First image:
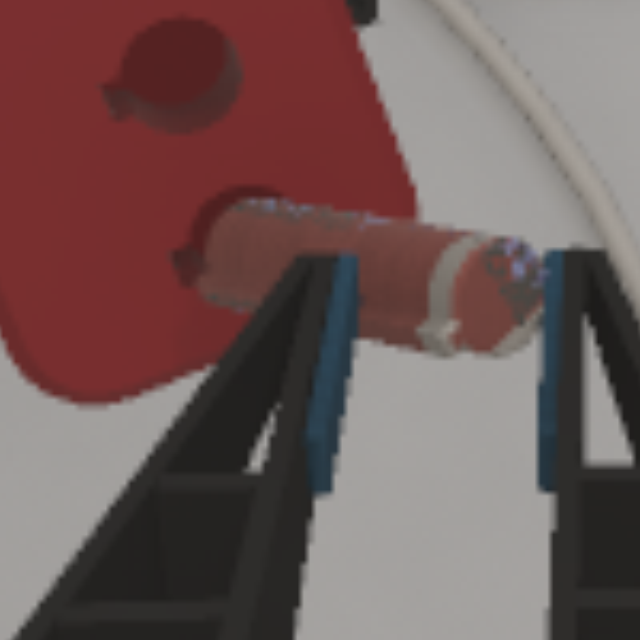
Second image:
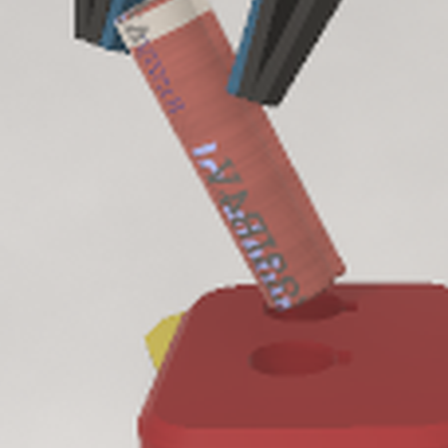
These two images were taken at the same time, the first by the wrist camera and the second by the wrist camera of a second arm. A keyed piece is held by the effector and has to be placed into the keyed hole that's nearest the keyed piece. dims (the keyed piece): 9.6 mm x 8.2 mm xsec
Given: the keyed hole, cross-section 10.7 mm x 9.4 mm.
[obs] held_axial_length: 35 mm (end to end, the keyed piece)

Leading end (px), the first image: (250, 249)
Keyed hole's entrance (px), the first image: (247, 242)
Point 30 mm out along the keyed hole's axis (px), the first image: (298, 360)
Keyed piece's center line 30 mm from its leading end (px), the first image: (462, 289)
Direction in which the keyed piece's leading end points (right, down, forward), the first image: [-0.67, -0.01, 0.74]
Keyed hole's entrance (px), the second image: (304, 306)
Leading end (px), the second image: (304, 292)
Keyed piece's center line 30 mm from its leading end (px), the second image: (173, 48)
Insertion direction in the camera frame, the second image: [-0.01, 0.91, 0.42]
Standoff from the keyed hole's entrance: 1.6 mm
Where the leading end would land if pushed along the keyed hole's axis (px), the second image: (304, 306)
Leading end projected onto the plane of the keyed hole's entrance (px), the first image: (247, 243)
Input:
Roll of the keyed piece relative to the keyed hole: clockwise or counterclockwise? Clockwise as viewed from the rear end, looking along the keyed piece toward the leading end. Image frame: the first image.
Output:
Counterclockwise
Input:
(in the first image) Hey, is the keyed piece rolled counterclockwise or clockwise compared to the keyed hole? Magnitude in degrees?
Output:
Counterclockwise, 10 degrees
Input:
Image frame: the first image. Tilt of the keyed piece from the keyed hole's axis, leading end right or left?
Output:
Left
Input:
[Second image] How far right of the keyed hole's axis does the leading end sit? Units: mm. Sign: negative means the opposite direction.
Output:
0.0
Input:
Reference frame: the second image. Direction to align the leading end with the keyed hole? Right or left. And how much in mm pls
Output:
0.0 mm
